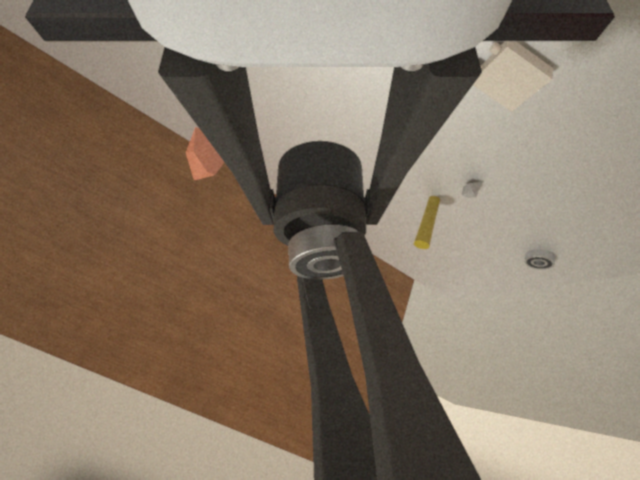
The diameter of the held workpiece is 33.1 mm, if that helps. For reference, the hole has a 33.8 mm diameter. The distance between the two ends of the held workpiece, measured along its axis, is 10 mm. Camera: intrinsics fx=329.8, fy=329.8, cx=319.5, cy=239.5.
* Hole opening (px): (319, 232)
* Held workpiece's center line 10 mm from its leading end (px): (327, 264)
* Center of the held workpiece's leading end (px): (325, 244)
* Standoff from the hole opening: 7 mm
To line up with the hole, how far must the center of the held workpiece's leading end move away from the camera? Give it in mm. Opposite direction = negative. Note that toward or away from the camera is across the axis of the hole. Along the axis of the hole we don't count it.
+3
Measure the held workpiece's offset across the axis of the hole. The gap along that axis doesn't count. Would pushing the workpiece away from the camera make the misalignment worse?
No
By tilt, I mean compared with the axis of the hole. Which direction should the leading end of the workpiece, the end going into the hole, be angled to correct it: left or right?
right
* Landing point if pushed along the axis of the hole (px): (325, 230)
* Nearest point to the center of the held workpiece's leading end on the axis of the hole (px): (319, 246)
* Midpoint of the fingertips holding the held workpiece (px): (325, 255)
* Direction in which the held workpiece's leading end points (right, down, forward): [-0.09, -0.88, 0.48]
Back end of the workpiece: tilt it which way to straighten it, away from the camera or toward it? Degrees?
Away from the camera, 2°
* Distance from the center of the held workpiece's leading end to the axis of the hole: 4 mm
